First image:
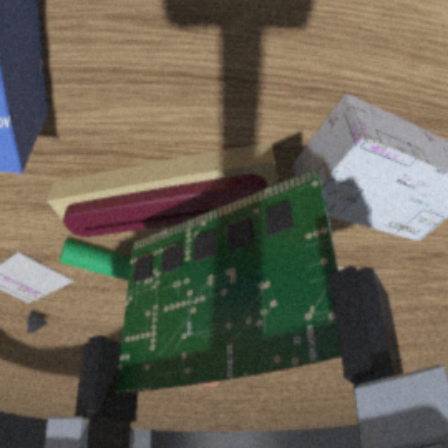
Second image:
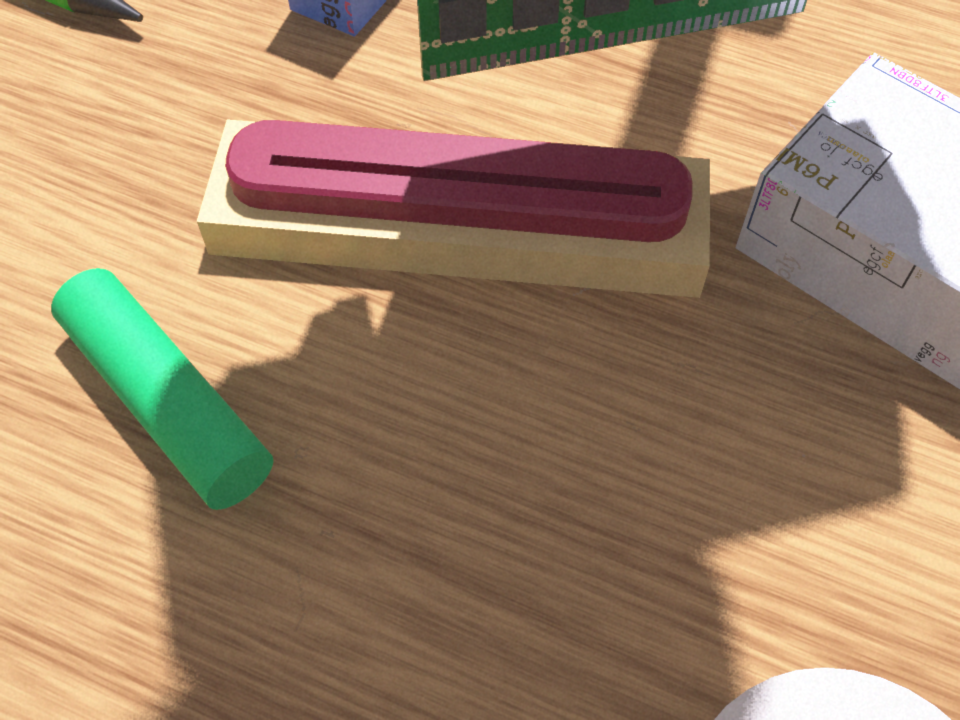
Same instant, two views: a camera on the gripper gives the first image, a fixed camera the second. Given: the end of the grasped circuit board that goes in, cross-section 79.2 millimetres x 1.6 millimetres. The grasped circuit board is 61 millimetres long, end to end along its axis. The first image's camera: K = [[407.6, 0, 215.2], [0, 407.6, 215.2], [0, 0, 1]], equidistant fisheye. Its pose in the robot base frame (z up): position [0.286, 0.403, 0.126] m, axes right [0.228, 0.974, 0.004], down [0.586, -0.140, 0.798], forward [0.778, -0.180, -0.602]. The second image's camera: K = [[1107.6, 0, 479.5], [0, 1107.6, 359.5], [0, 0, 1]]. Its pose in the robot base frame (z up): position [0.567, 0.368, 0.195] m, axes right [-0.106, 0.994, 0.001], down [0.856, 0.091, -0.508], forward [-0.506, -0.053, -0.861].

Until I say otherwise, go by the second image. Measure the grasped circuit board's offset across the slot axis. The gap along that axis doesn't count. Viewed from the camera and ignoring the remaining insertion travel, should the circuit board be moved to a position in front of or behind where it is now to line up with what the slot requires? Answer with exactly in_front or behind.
in_front

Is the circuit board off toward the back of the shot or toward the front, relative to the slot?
Toward the back

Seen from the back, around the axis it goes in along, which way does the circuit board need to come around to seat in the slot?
Clockwise

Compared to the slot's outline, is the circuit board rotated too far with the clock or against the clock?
against
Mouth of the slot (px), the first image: [164, 217]
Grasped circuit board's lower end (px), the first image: [215, 210]
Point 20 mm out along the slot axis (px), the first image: [161, 256]
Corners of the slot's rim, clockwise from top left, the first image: [85, 227], [252, 202], [253, 206], [87, 230]
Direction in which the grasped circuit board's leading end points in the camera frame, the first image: [0.00, -0.80, 0.61]
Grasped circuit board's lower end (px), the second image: [616, 44]
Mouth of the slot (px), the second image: [463, 175]
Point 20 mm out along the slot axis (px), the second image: [462, 106]
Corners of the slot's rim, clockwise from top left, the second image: [274, 154], [657, 186], [657, 197], [272, 165]
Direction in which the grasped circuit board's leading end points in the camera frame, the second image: [0.00, 0.51, 0.86]
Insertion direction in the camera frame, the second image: [0.00, 0.51, 0.86]
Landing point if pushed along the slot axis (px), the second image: [607, 106]
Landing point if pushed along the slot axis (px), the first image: [215, 174]
